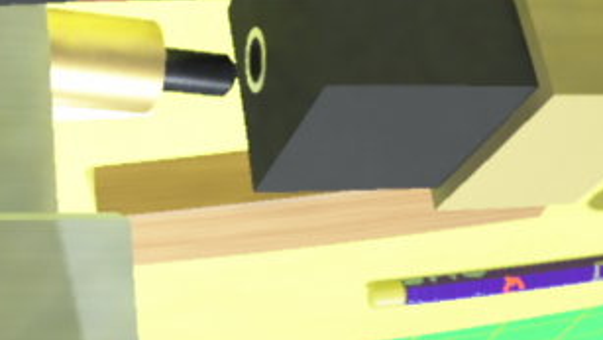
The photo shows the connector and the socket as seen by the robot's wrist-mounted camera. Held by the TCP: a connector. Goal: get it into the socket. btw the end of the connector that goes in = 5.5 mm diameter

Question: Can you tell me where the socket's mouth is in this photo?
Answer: (255, 60)
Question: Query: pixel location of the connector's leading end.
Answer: (229, 76)
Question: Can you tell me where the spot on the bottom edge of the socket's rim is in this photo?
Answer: (255, 83)
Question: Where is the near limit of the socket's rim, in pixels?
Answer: (262, 60)
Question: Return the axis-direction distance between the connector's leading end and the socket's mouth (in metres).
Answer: 0.0022
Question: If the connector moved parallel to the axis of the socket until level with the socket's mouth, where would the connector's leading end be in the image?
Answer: (246, 76)
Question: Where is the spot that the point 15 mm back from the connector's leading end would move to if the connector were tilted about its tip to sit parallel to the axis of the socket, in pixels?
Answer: (110, 75)
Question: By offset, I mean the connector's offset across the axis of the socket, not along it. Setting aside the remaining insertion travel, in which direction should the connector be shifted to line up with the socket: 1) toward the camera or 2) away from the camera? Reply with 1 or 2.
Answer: 1
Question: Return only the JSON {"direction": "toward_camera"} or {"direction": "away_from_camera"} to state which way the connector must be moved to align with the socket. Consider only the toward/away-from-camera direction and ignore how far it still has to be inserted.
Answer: {"direction": "toward_camera"}
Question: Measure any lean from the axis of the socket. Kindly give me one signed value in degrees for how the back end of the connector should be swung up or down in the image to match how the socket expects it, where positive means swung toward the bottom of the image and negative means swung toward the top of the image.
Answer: +6°
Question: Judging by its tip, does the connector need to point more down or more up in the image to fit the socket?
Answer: up
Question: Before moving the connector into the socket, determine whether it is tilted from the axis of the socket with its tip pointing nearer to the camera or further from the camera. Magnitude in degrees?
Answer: 9° further
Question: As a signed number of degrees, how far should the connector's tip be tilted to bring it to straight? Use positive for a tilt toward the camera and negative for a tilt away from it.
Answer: +9°
